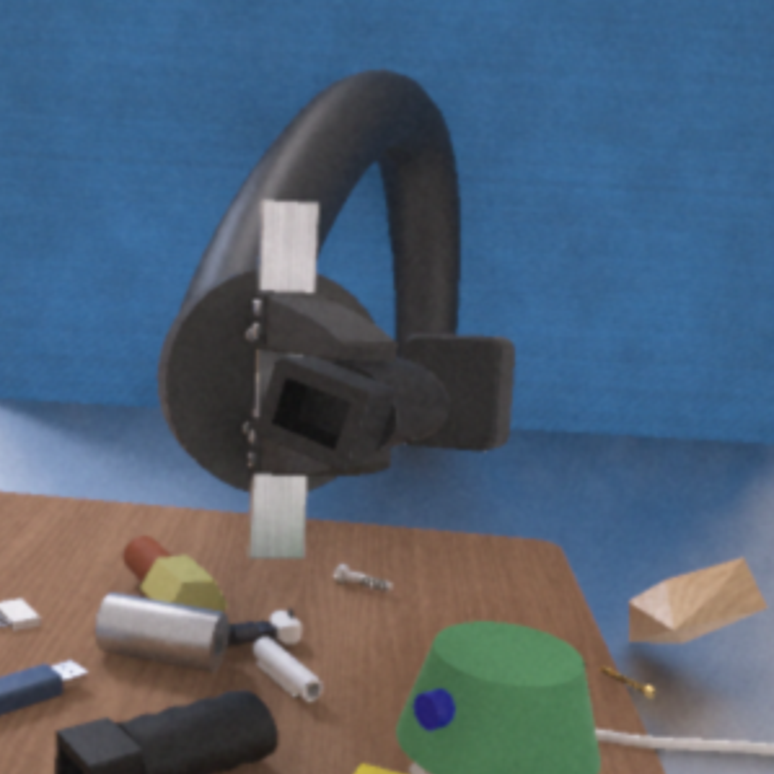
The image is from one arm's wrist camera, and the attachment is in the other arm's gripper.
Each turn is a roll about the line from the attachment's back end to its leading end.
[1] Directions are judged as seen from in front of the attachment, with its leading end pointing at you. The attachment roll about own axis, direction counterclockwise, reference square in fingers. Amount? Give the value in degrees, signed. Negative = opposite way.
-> -17

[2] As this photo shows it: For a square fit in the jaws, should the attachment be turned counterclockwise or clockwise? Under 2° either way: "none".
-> Counterclockwise

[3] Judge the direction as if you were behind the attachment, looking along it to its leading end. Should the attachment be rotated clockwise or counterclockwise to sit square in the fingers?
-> Clockwise
